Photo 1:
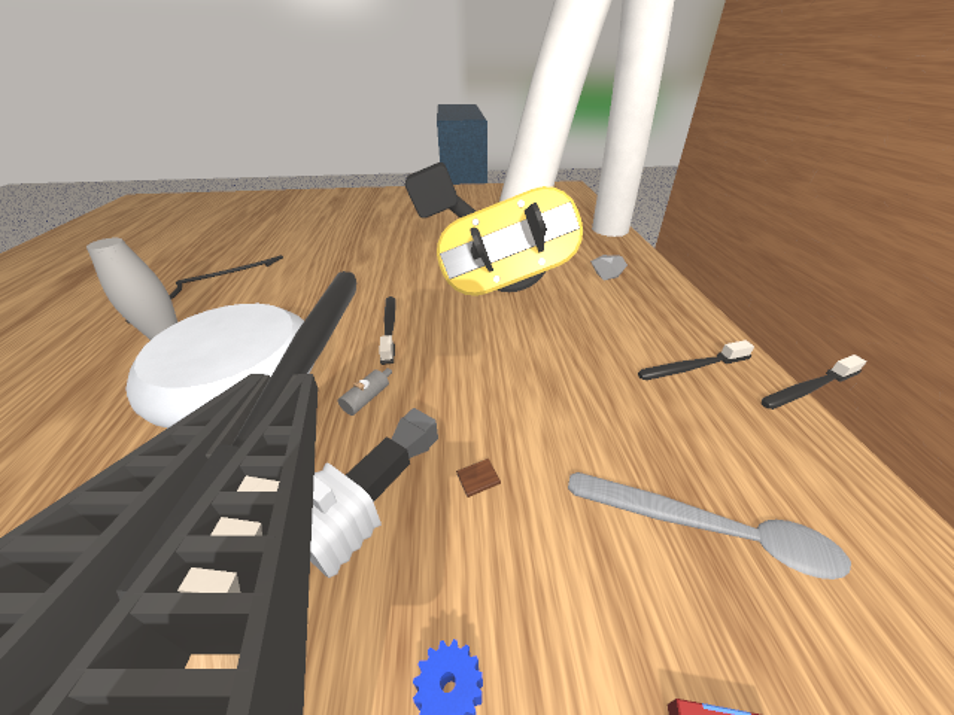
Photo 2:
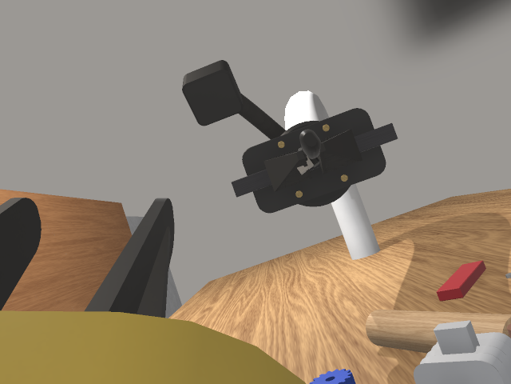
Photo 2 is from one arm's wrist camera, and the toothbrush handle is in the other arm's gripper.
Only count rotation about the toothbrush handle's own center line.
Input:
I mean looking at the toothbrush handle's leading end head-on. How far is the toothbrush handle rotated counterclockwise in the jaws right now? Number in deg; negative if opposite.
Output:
17
